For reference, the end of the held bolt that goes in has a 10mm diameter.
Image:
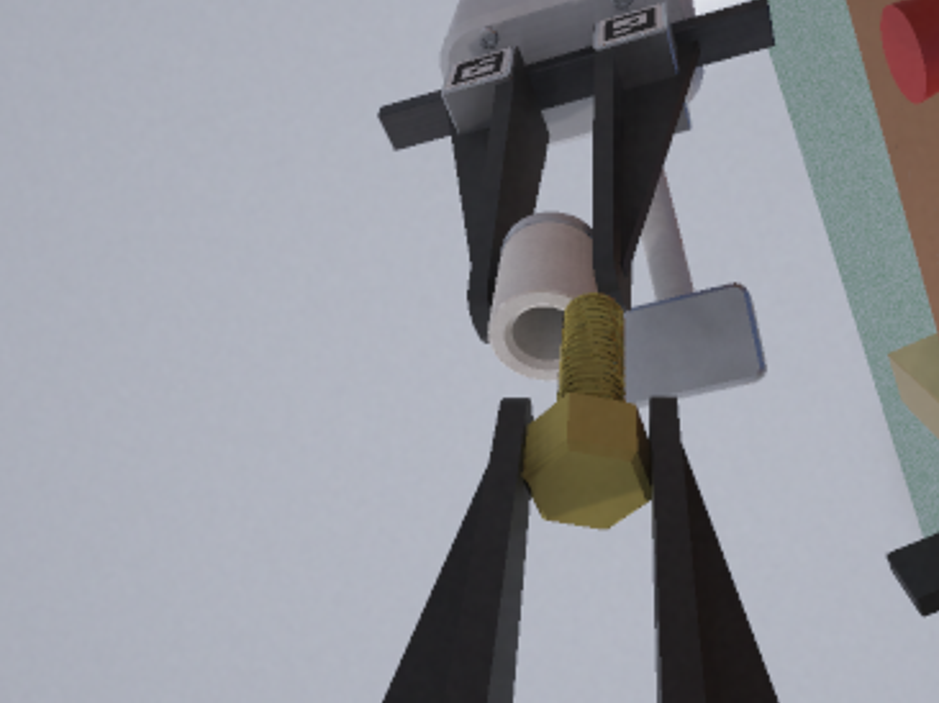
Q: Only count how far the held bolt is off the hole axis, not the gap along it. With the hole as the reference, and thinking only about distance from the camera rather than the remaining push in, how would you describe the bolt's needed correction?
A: Further from the camera
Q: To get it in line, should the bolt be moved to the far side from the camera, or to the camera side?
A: To the far side from the camera, 6.6 mm.
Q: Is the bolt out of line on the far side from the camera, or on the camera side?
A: On the camera side, 6.6 mm.
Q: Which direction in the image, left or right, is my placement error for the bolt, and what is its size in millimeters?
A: Right, 7.5 mm
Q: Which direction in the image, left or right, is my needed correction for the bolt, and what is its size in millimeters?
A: Left, 7.5 mm
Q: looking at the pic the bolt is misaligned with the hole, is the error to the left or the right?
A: to the right
